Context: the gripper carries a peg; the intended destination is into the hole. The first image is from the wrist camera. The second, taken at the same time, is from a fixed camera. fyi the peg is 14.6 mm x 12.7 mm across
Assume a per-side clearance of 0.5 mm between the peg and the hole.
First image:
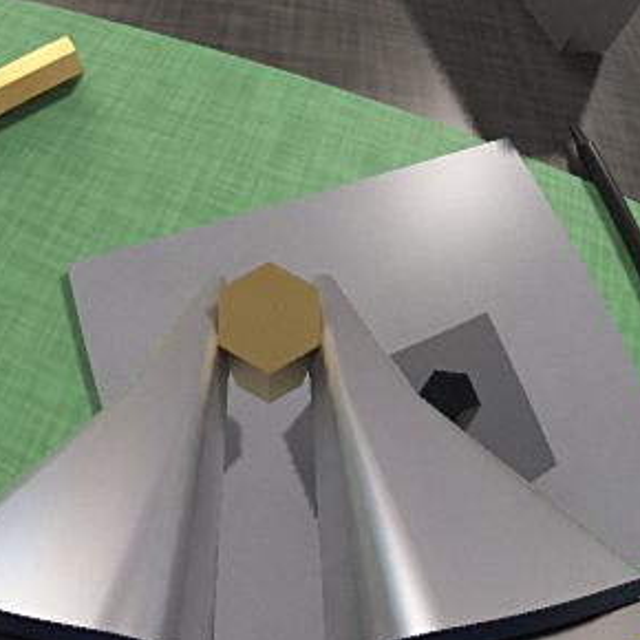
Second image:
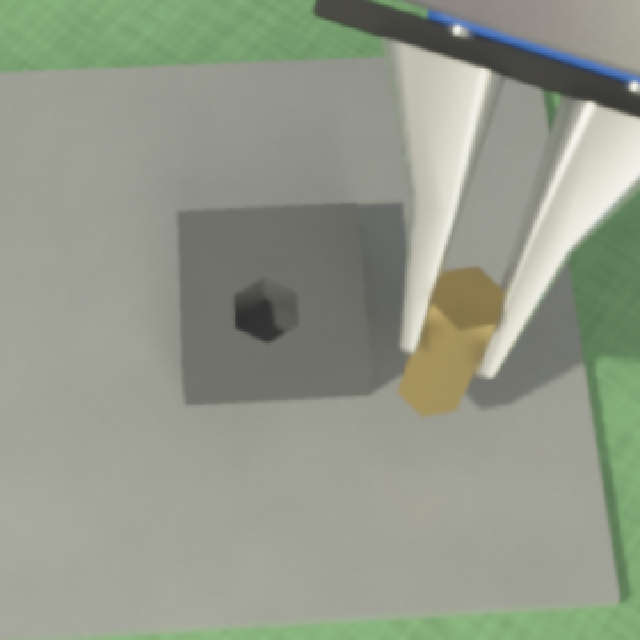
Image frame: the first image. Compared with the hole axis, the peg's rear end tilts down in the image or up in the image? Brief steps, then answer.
Tip at (269,367)
30 mm back along its center line: (269,334)
If it were straight, that would be at (288,326)
The difference has a component of 8.0 px down in the image
At about 6.66 px/mm, that's 8.0 / 6.66 = 1.2 mm
Its rear end leans asin(1.2 / 30) = 2° that way, so its tip points up in the image
=> down
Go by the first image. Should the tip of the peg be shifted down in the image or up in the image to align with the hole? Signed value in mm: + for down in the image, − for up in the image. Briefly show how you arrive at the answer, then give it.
Tip at (269,367), hole at (449,402)
Gap along the axis ≈ 2.8 mm
Pushed straight in, it lands at (267,370)
Its miss has a component of 37.1 px up in the image
Scale that way ≈ 4.74 px/mm
Offset = 37.1 / 4.74 = 7.8 mm
=> 7.8
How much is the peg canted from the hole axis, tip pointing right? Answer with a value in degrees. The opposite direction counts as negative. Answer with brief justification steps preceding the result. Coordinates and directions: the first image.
Tip at (269,367)
30 mm back along its center line: (269,334)
If it were straight, that would be at (288,326)
The difference has a component of 19.5 px left
At about 6.95 px/mm, that's 19.5 / 6.95 = 2.8 mm
Its rear end leans asin(2.8 / 30) = 5° that way, so its tip points right
=> 5
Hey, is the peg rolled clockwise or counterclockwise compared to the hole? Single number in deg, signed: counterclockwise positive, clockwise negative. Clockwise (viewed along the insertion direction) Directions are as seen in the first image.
-20
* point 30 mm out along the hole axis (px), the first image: (520,373)
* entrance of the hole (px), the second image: (266,310)
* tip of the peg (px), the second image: (431,386)
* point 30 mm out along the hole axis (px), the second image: (266,243)
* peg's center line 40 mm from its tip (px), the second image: (468,298)
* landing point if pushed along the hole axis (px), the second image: (430,391)
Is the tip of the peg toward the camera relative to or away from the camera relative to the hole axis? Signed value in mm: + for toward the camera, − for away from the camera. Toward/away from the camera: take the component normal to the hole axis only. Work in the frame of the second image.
15.5
